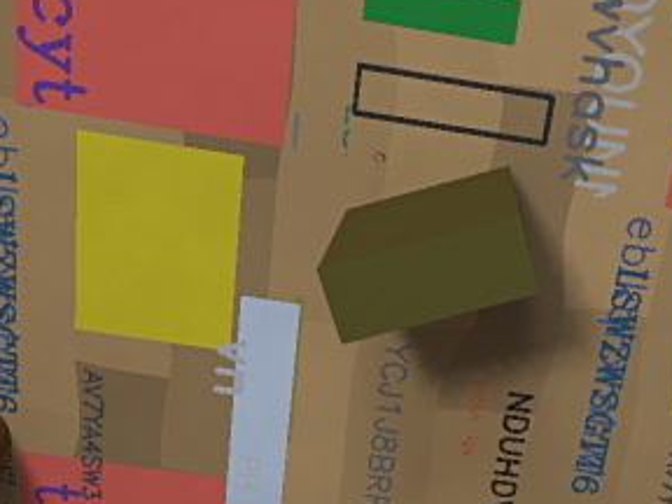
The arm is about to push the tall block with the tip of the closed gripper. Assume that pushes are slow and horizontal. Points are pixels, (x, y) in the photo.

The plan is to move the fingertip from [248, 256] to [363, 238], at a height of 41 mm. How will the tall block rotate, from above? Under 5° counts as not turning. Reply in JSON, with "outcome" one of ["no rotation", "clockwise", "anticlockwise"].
{"outcome": "clockwise"}

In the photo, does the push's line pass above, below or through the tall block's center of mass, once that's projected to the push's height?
Above it
